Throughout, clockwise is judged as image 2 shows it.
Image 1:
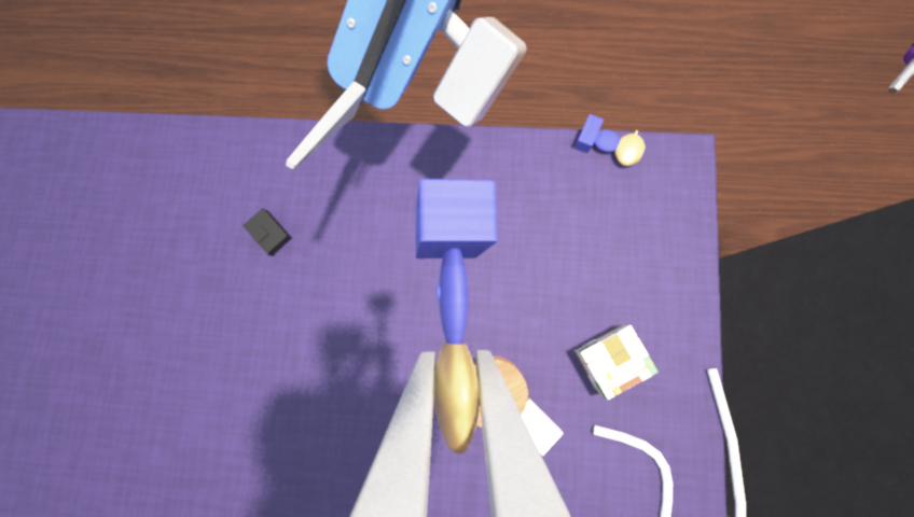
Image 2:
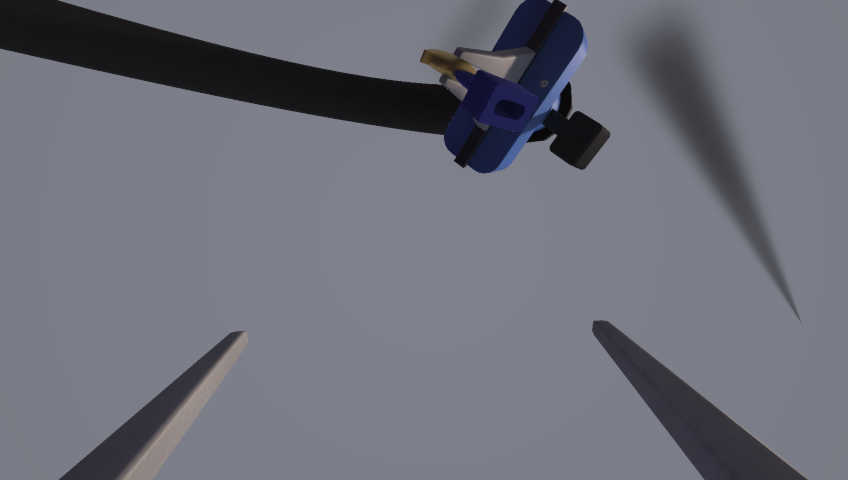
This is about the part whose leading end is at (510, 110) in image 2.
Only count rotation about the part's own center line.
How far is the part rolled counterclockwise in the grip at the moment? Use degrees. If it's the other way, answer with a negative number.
7

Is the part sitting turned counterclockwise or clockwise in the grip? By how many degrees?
counterclockwise, 7 degrees

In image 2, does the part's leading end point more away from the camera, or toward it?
toward
